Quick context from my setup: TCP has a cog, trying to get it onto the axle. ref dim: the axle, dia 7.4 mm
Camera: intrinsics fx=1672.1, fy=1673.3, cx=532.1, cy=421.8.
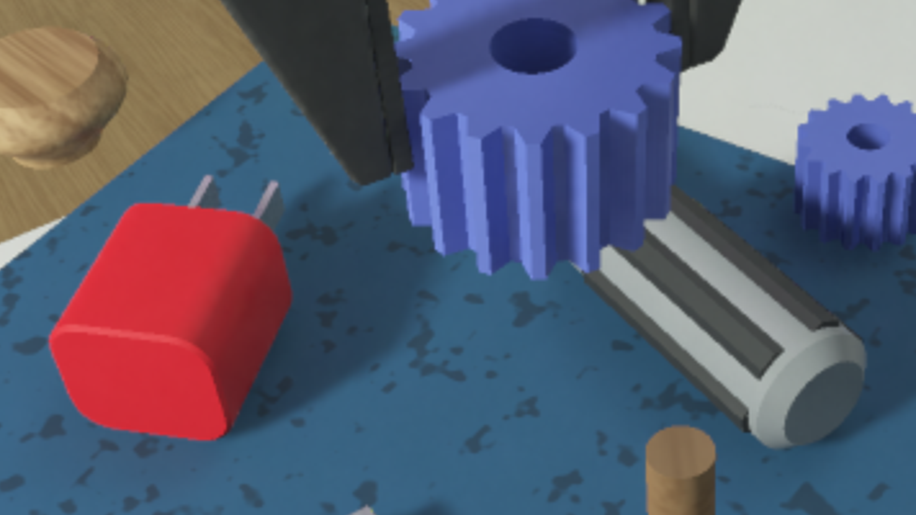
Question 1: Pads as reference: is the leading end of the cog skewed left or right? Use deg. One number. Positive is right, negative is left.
-1
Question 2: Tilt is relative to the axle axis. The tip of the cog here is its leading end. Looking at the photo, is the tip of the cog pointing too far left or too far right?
It's pointing too far left.
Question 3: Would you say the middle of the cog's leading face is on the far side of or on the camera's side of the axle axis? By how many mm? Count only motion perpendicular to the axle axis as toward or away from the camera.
far side, 6.2 mm
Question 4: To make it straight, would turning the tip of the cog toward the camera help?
Yes
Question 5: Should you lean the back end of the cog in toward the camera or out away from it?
away
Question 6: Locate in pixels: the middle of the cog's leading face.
[539, 182]
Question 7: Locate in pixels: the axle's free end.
[680, 451]
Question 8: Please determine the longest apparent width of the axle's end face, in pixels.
71 px
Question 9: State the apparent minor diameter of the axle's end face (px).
52 px
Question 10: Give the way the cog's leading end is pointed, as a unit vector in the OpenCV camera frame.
[0.03, 0.64, 0.77]
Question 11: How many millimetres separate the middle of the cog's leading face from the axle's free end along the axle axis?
32.1 mm
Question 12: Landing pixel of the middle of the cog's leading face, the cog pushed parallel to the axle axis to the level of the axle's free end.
[561, 415]
